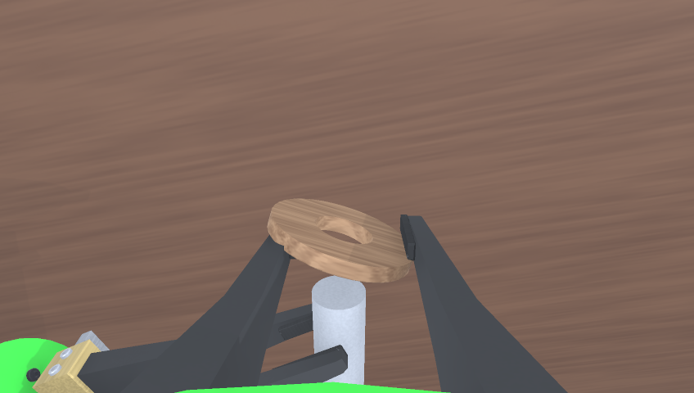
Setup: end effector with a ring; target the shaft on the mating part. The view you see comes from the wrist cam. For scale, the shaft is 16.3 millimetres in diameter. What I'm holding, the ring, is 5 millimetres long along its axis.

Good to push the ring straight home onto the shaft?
Not yet. Tilt the ring's tail end 18° left and 10° towards the camera, pivoting on its leading end. Then slide it straight on.
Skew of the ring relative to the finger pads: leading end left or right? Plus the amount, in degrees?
17° left
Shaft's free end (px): (338, 291)
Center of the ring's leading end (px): (339, 243)
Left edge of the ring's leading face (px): (267, 223)
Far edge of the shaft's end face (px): (338, 275)
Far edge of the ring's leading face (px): (335, 217)
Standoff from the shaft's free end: 16.9 mm
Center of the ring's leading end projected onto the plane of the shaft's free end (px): (339, 291)
